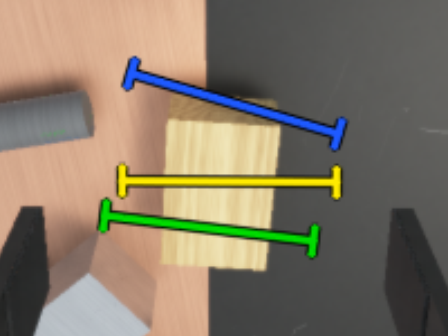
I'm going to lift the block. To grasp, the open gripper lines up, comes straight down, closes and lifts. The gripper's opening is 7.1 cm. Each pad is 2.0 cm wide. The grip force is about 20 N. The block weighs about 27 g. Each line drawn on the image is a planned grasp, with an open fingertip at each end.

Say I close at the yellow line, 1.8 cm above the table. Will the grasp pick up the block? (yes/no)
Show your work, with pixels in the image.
Open fingertips: (122, 180) and (336, 182)
Way in: clear.
The fingers overlap it by 0.6 cm from their tips.
Width at the pads: 3.5 cm
Once gripped, the pads press on it head-on.
Weight: about 27 g
Center of mass: (218, 181), 0.3 cm horizontally from the middle of where it's gripped
The pads can hold that.
Answer: yes
